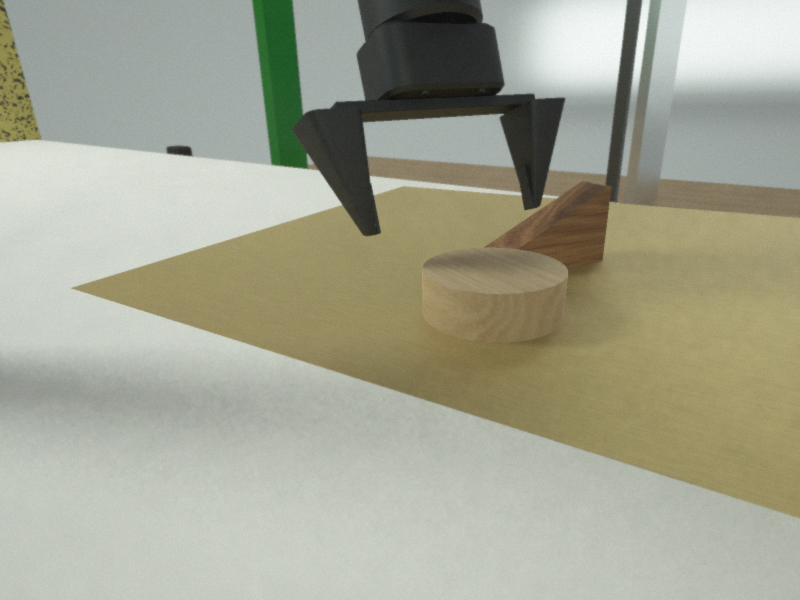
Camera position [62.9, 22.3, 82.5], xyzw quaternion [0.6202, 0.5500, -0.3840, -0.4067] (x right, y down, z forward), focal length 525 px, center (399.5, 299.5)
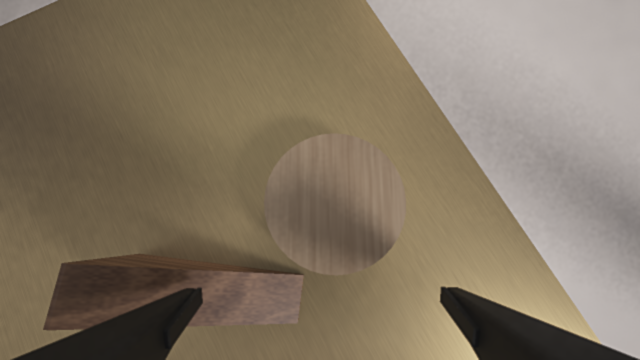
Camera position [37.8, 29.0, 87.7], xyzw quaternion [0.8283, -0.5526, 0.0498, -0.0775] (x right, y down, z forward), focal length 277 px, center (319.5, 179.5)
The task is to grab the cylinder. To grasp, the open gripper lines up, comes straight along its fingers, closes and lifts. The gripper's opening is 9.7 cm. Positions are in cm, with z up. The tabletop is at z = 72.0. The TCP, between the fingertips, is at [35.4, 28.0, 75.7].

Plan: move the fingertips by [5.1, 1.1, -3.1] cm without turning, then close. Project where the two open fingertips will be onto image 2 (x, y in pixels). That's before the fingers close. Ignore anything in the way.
[251, 184] and [426, 183]

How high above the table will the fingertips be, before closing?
0.6 cm

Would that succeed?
Yes

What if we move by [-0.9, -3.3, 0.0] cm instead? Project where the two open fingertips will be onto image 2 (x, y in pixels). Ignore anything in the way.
[266, 350] and [511, 349]

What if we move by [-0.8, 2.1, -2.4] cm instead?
[177, 283] and [373, 282]

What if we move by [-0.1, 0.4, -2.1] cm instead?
[212, 282] and [412, 281]

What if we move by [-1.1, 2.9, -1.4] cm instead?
[148, 285] and [358, 284]
